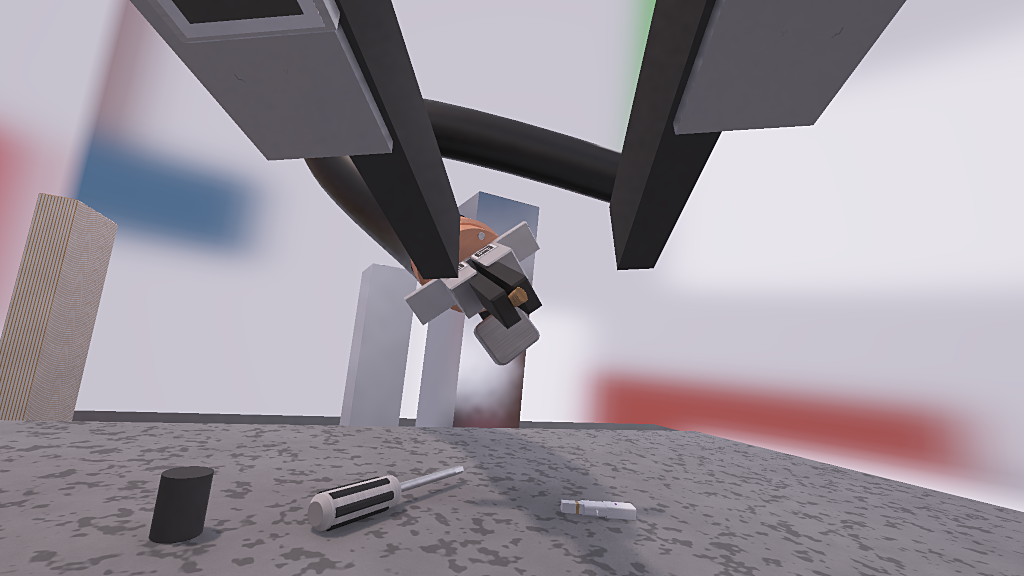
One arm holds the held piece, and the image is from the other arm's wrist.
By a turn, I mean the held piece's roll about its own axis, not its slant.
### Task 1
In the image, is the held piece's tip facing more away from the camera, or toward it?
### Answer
toward
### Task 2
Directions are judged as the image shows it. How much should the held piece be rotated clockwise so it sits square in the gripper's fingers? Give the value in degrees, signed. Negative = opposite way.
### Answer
+2
